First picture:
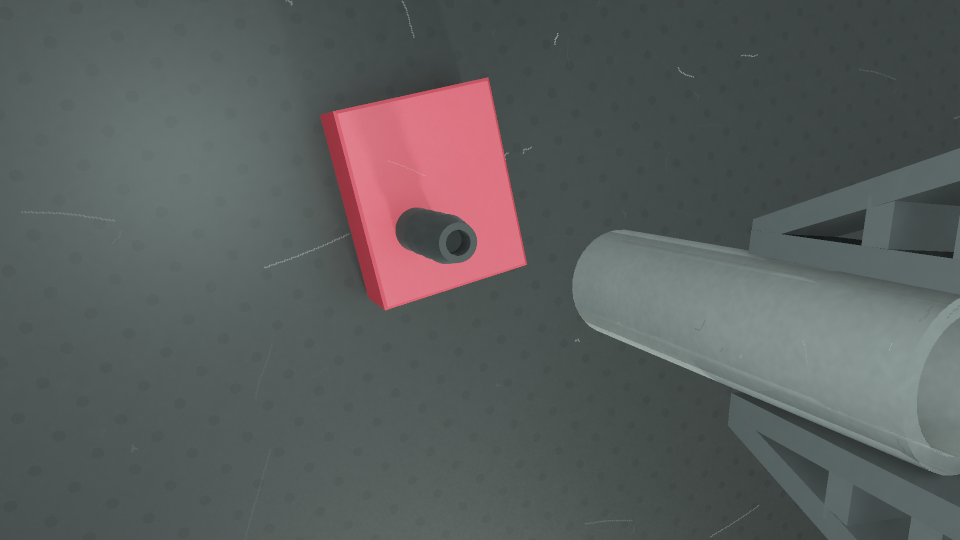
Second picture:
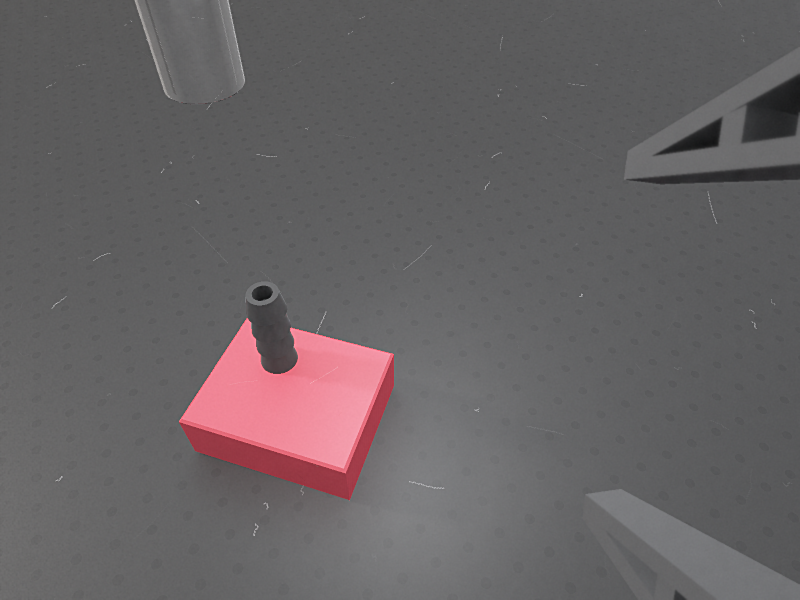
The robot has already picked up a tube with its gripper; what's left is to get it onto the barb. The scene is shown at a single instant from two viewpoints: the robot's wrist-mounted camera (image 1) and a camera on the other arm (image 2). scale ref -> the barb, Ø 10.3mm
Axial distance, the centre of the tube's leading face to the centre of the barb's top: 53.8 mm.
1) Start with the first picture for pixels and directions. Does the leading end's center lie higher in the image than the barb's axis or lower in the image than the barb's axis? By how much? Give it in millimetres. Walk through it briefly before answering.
Leading end at [617, 281], barb at [458, 242]
Gap along the axis ≈ 53.8 mm
Pushed straight on, it lands at [464, 237]
Its miss has a component of 6.9 px toward the top of the picture
Scale that way ≈ 5.11 px/mm
Offset = 6.9 / 5.11 = 1.4 mm
Final answer: Higher, 1.4 mm

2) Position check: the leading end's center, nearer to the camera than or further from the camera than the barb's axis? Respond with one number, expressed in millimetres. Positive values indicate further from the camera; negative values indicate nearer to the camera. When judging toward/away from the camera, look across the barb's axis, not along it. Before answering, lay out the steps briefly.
The first picture: leading end at [617, 281], barb at [458, 242]
The second picture: leading end at [205, 85], barb at [262, 293]
Let g be the gap along the axis, d the offset away from the first picture's camera, and s the offset downward in the first picture
s ≈ -1.3 mm
In the first picture it looks 20.8 mm out along the axis: 0.37 g + 0.93 d + 0.01 s = 20.8
In the second picture it looks 36.7 mm out along the axis: 0.7 g - 0.26 d + 0.66 s = 36.7
Solving: g = 54.0 mm, d = 0.9 mm
Final answer: +0.9
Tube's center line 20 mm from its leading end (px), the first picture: [726, 313]
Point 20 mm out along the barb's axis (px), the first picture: [499, 255]
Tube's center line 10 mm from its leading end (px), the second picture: [189, 25]
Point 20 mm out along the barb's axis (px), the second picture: [245, 230]
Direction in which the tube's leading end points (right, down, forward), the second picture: [0.00, 0.67, 0.74]
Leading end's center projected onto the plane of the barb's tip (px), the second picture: [261, 298]

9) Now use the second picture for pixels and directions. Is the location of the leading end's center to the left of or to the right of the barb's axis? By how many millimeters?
Left, 0.4 mm
